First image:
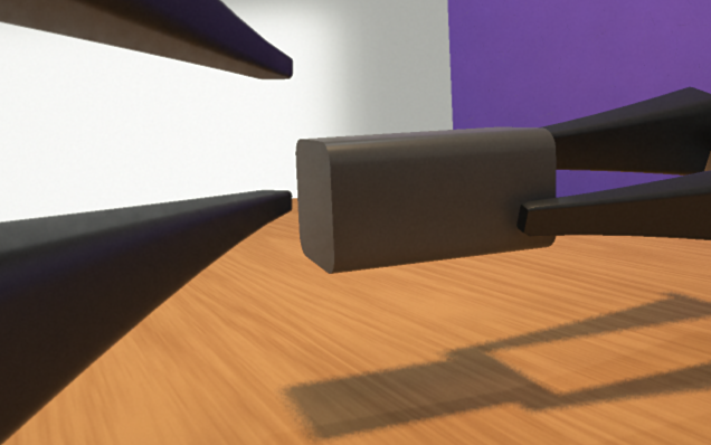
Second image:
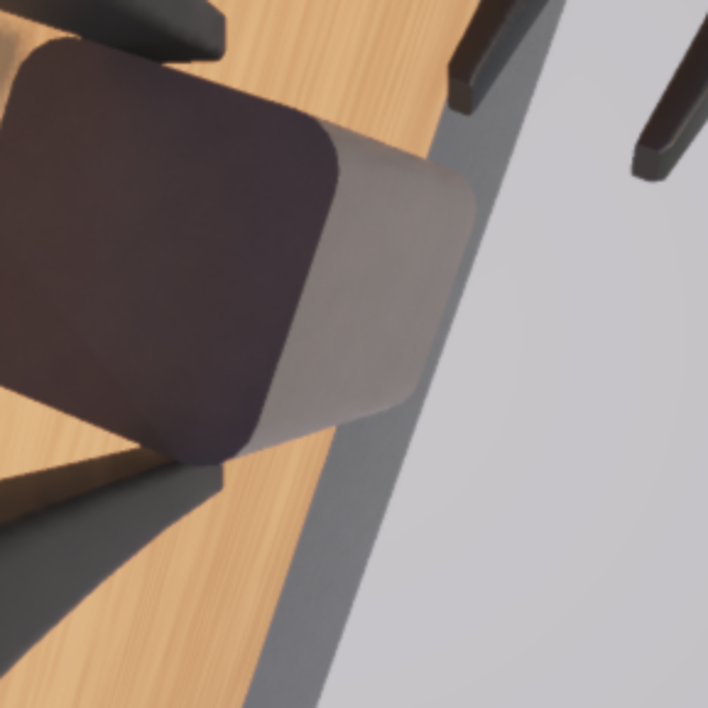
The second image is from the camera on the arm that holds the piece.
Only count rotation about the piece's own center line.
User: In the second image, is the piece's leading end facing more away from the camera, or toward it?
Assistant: Away

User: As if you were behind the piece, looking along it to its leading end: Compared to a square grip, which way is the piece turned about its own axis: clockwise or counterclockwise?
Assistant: Clockwise
